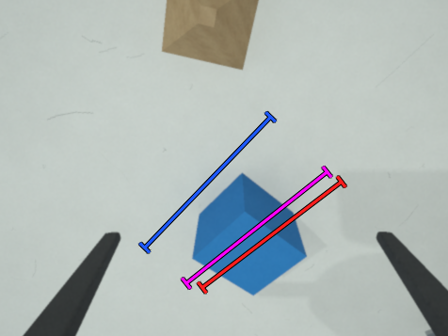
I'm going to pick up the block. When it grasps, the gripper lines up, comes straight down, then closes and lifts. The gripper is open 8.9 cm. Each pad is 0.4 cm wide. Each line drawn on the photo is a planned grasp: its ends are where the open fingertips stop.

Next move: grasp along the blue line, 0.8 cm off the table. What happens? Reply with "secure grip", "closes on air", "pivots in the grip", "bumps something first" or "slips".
closes on air
